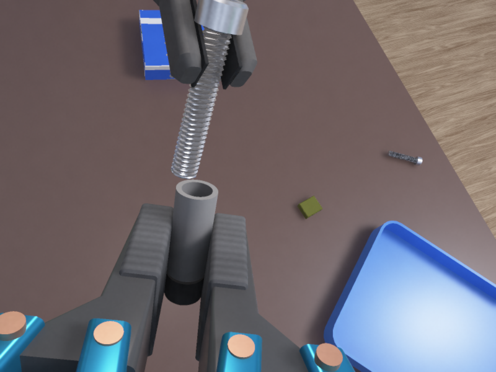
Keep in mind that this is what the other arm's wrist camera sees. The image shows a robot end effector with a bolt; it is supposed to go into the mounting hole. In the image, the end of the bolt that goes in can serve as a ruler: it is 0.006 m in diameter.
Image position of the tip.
(183, 172)
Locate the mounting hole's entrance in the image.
(197, 189)
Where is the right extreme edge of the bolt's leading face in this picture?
(196, 175)
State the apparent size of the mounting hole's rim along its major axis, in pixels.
31 px
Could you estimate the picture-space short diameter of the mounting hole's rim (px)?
14 px
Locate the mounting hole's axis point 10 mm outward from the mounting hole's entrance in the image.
(202, 149)
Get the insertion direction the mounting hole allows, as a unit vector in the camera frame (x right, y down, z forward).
[-0.17, 0.88, 0.44]
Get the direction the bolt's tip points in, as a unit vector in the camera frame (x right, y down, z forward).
[-0.27, 0.85, 0.44]
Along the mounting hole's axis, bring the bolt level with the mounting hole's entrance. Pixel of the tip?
(181, 190)
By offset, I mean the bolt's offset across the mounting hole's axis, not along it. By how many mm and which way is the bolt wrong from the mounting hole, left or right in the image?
3.5 mm left
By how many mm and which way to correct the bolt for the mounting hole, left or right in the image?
3.5 mm right
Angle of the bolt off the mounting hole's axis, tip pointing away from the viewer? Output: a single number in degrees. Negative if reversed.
1
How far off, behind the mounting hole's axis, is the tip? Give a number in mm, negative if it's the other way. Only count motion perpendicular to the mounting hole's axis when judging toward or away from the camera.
-1.7
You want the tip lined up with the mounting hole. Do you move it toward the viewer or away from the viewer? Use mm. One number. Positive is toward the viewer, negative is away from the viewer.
-1.7
